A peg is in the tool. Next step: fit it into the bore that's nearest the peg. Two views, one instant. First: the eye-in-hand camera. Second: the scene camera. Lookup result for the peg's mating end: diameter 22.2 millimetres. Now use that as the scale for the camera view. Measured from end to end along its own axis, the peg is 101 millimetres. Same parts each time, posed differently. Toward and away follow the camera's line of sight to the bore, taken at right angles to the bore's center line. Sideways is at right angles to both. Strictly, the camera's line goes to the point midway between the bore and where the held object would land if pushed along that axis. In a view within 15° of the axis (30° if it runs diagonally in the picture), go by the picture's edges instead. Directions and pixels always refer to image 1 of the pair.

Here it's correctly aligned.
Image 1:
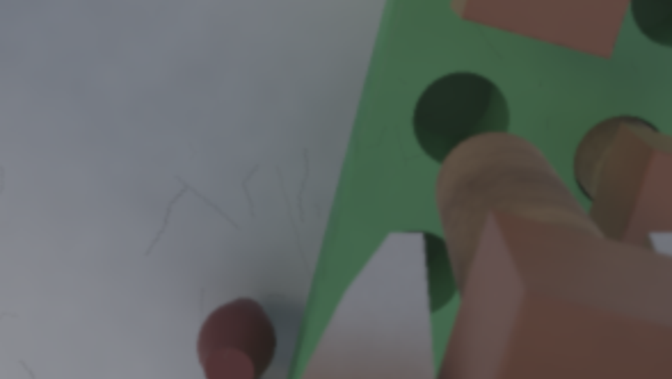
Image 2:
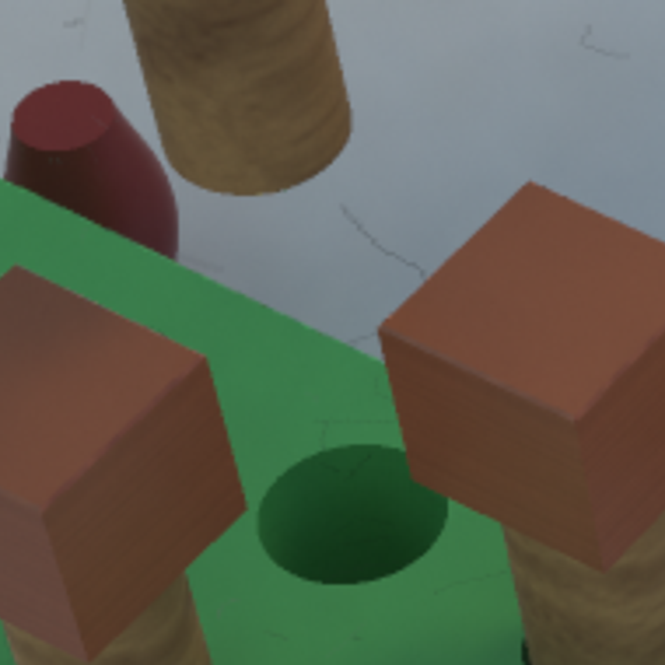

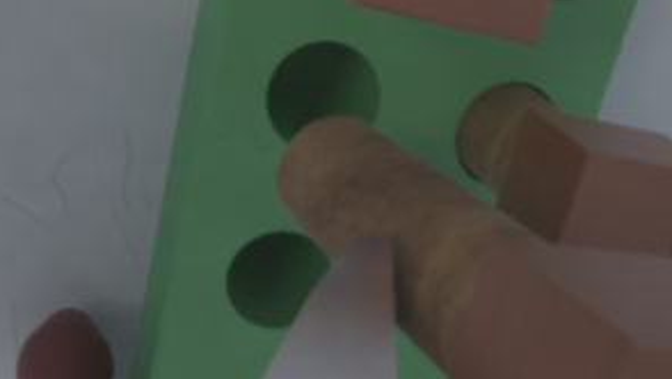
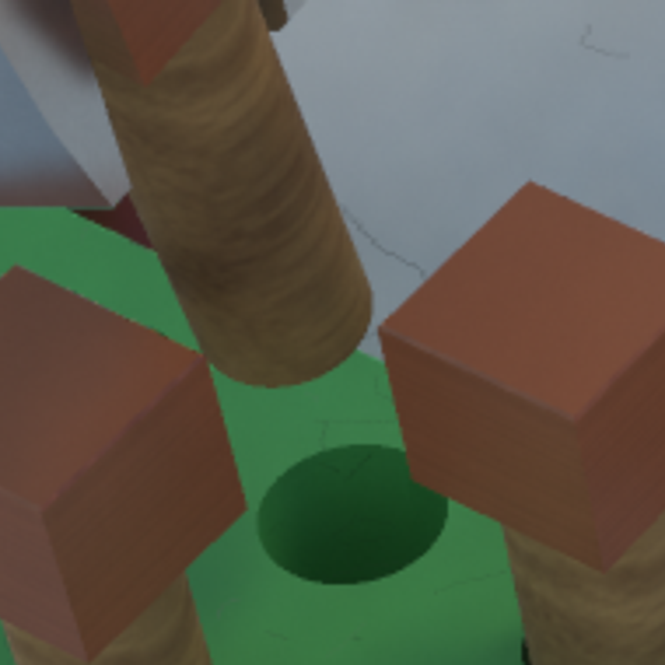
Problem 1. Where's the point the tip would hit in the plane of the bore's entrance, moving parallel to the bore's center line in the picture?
(304, 125)
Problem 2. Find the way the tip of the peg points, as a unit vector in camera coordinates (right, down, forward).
[-0.39, -0.39, 0.83]
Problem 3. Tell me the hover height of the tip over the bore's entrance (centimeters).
2.90 cm

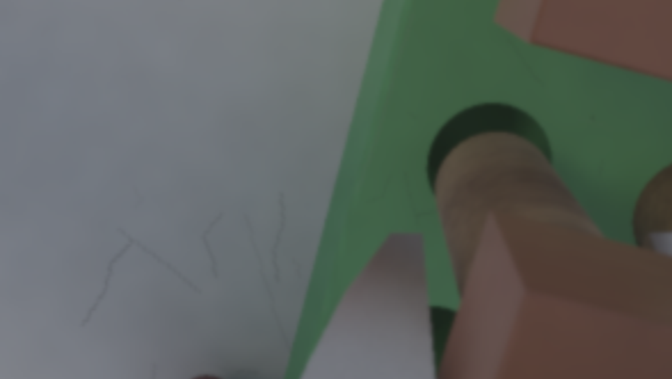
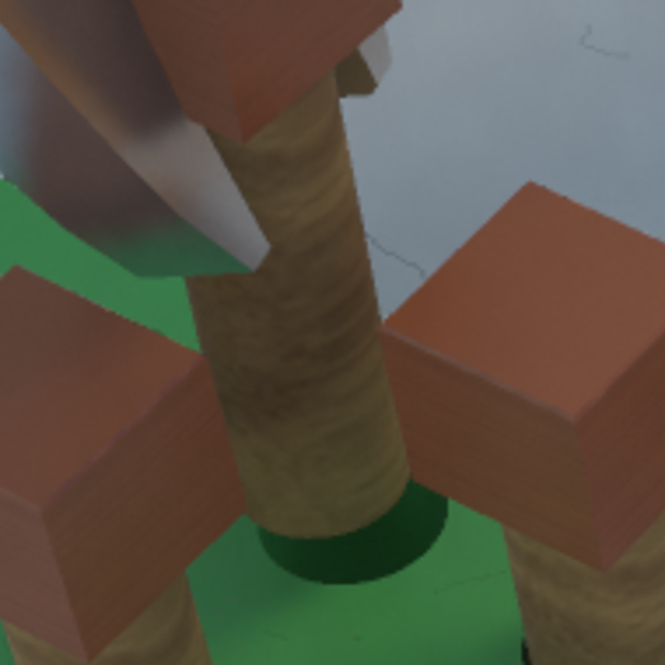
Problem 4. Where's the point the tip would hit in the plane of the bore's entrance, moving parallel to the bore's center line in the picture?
(489, 182)
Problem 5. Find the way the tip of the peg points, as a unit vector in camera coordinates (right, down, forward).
[0.00, -0.34, 0.94]
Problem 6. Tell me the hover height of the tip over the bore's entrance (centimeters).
0.42 cm

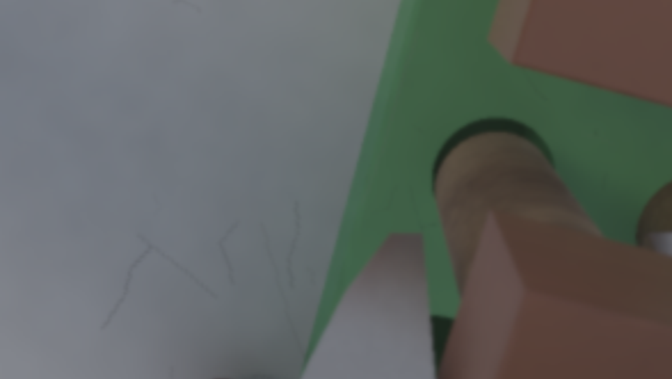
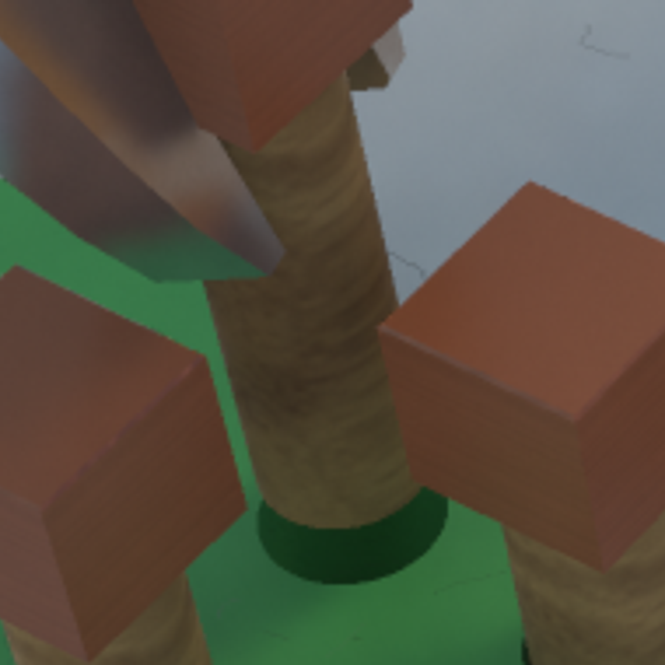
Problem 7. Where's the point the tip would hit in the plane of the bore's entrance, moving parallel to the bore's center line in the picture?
(488, 179)
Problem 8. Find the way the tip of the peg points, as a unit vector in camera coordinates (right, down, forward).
[0.00, -0.34, 0.94]
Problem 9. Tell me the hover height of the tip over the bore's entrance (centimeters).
0.64 cm

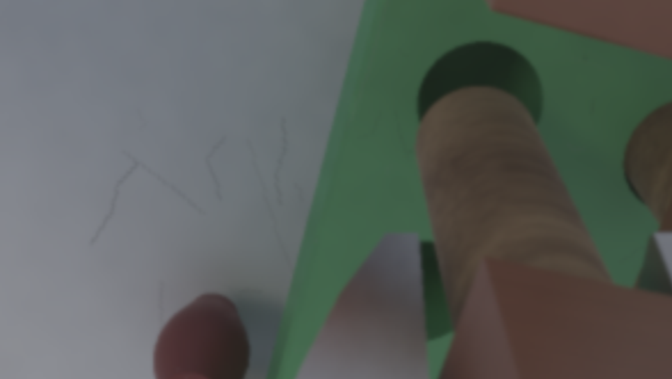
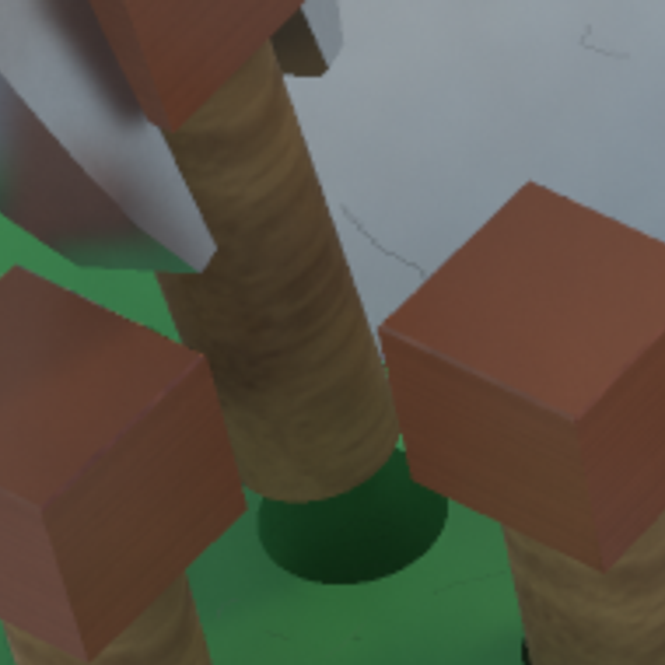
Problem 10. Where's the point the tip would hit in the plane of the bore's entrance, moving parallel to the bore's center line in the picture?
(469, 123)
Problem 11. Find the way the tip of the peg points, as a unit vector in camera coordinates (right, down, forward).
[-0.04, -0.51, 0.86]
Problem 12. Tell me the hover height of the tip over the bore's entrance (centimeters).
0.94 cm

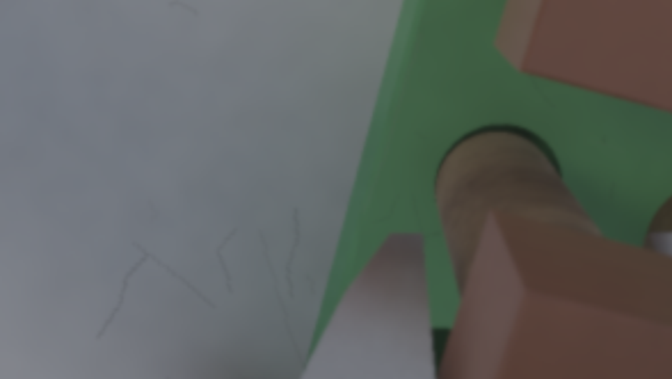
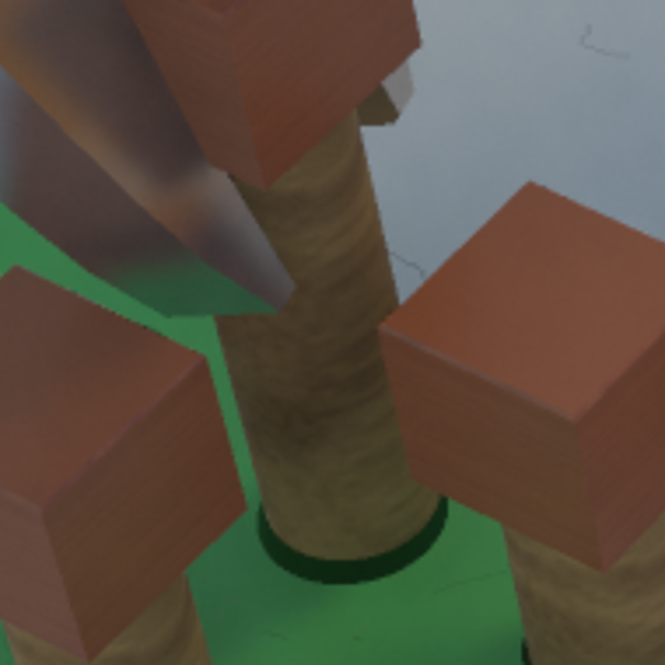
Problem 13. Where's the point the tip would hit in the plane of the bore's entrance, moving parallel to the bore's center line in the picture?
(493, 187)
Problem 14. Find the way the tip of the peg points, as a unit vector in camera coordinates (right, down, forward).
[0.00, -0.34, 0.94]
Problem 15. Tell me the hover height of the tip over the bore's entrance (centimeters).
0.04 cm
